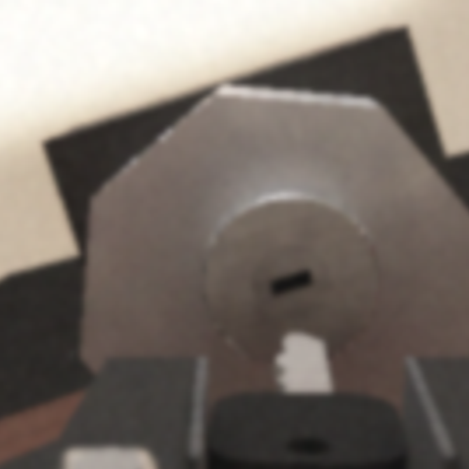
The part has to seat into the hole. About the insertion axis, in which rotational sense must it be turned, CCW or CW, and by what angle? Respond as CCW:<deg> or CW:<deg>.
CCW:18
